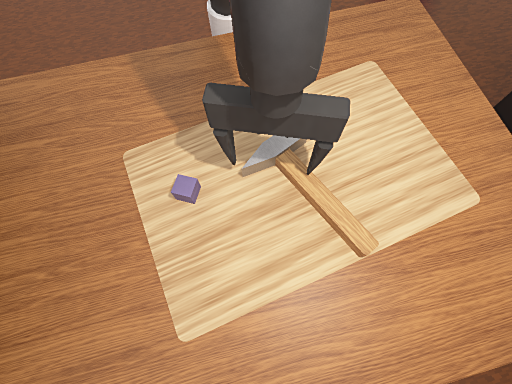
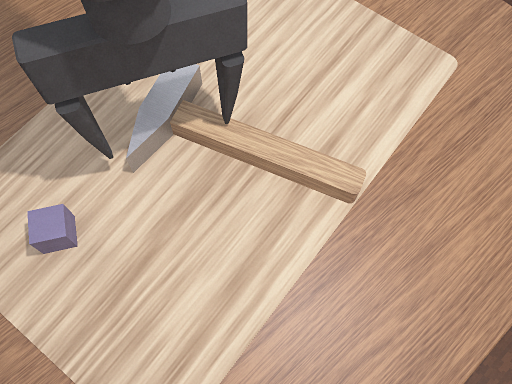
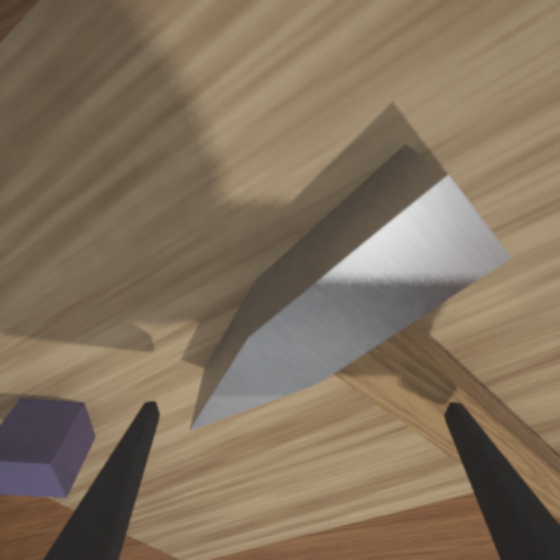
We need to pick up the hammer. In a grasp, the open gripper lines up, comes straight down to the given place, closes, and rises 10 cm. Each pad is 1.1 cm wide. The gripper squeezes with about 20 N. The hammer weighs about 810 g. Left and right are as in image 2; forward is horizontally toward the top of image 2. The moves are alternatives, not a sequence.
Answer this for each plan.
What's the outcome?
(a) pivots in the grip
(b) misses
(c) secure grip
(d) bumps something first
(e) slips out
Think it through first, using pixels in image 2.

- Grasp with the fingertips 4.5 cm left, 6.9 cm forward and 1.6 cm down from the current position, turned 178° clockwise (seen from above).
Open fingertips: (80, 102) and (182, 69)
Their height above the table: 1.3 cm
Way in: a finger hits the hammer at (182, 61).
Answer: d

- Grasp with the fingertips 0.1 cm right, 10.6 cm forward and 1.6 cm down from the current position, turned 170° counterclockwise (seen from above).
Open fingertips: (127, 63) and (230, 51)
Their height above the table: 1.3 cm
Way in: clear.
Between the pads: nothing. They close 0.6 cm to the side of it.
Answer: b
